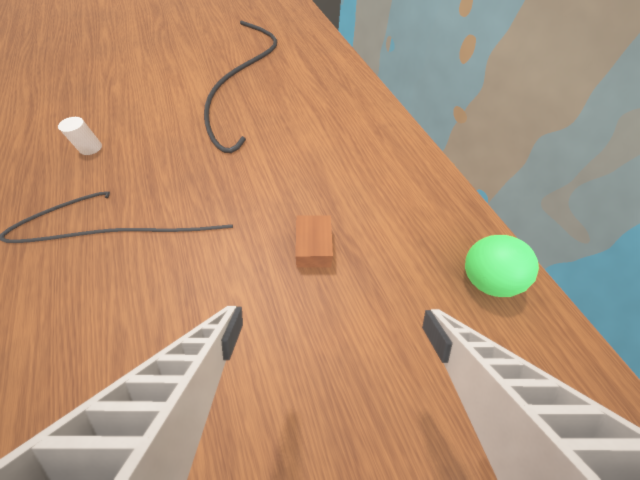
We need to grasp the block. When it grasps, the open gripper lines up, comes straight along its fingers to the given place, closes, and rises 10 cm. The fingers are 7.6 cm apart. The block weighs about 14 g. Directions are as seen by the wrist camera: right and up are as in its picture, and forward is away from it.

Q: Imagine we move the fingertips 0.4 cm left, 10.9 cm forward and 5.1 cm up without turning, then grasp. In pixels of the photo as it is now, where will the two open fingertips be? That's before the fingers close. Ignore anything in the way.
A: (274, 216) and (368, 218)

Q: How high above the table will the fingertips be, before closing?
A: 2.8 cm

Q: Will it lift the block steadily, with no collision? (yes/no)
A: no
